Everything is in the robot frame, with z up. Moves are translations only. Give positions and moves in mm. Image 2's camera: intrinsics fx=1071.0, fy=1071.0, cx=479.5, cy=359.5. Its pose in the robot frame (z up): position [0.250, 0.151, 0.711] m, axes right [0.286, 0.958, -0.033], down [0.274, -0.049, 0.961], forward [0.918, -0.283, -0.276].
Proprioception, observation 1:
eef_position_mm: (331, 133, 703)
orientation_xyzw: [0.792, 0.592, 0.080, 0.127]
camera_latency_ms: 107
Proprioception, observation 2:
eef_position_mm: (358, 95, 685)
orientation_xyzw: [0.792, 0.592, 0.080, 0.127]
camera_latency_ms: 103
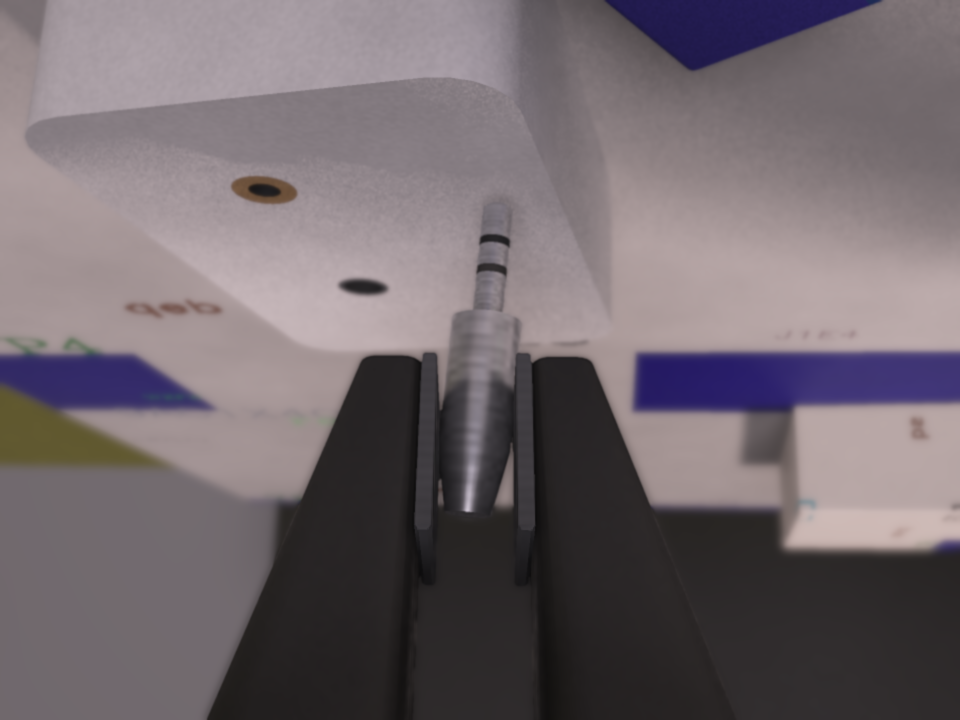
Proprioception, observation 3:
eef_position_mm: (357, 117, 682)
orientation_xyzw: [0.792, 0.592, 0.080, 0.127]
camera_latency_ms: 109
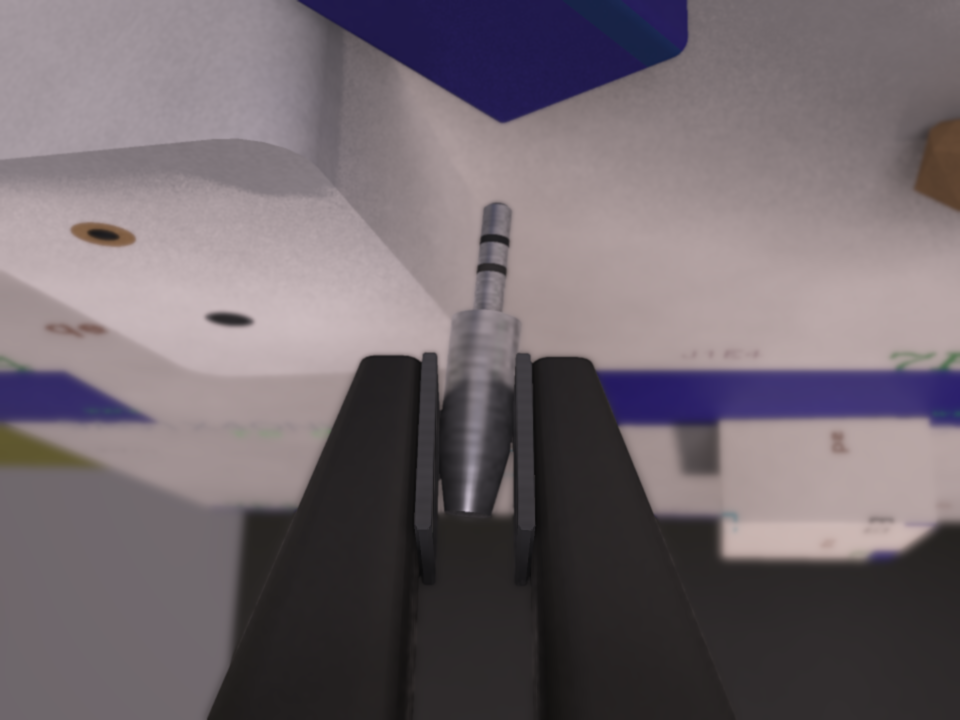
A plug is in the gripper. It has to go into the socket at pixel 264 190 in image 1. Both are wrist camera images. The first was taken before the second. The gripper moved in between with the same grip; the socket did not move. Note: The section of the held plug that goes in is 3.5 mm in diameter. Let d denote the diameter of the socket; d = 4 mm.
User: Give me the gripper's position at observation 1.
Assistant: (331, 133, 703)

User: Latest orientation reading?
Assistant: [0.792, 0.592, 0.080, 0.127]
